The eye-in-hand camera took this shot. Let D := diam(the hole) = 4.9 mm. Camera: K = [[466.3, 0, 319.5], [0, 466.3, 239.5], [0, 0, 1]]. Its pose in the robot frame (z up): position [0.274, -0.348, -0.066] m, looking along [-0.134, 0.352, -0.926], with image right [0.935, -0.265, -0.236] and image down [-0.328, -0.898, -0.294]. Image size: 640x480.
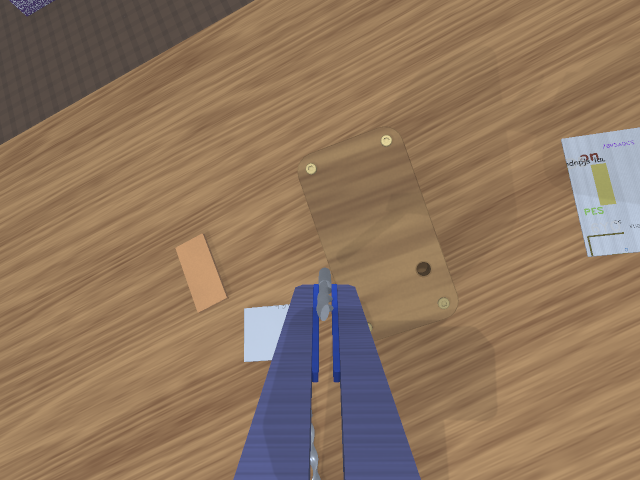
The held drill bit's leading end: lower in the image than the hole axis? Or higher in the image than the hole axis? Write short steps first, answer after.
Leading end at [324, 273], hole at [423, 269]
Gap along the axis ≈ 7.4 mm
Pushed straight in, it lands at [327, 271]
Its miss has a component of 3.2 px down in the image
Scale that way ≈ 2.85 px/mm
Offset = 3.2 / 2.85 = 1.1 mm
So: lower
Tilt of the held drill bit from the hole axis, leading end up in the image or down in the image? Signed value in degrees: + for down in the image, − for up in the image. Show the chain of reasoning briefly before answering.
Leading end at [324, 273]
50 mm back along its center line: [324, 310]
If it were straight, that would be at [298, 293]
The difference has a component of 16.1 px down in the image
At about 4.28 px/mm, that's 16.1 / 4.28 = 3.8 mm
Its rear end leans asin(3.8 / 50) = 4° that way, so its leading end points up in the image
So: -4
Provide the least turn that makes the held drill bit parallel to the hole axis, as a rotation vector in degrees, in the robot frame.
[-6, -5, -2]
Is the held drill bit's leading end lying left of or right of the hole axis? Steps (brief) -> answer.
Leading end at [324, 273], hole at [423, 269]
Gap along the axis ≈ 7.4 mm
Pushed straight in, it lands at [327, 271]
Its miss has a component of 96.5 px left
Scale that way ≈ 2.88 px/mm
Offset = 96.5 / 2.88 = 33.5 mm
So: left
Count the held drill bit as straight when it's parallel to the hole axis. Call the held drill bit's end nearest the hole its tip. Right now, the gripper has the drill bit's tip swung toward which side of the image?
Left
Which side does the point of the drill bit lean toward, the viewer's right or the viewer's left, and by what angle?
The viewer's left, 7°
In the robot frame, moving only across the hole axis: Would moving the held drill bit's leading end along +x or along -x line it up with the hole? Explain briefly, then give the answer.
Move right ≈ 33.5 mm, along [0.94, -0.31, -0.11]
Move down in the image ≈ -1.1 mm, along [-0.33, -0.89, -0.32]
x: 33.5 × 0.94 + -1.1 × -0.33 = 31.9 mm
So: +x
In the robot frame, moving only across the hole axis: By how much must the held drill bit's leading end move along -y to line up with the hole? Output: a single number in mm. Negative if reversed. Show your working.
Move right ≈ 33.5 mm, along [0.94, -0.31, -0.11]
Move down in the image ≈ -1.1 mm, along [-0.33, -0.89, -0.32]
y: 33.5 × -0.31 + -1.1 × -0.89 = -9.4 mm
So: 9.4
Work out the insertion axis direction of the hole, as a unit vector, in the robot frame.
[0.00, 0.34, -0.94]
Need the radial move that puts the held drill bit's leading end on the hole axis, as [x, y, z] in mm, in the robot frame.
[32.0, -9.5, -3.4]
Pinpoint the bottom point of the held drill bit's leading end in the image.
[324, 278]
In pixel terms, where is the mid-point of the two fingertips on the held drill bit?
[325, 289]
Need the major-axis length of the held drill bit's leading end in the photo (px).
12 px
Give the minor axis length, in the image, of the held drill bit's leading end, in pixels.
11 px
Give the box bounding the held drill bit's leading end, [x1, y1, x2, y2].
[318, 267, 330, 278]
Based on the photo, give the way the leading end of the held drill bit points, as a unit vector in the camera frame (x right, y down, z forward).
[0.01, -0.10, 0.99]
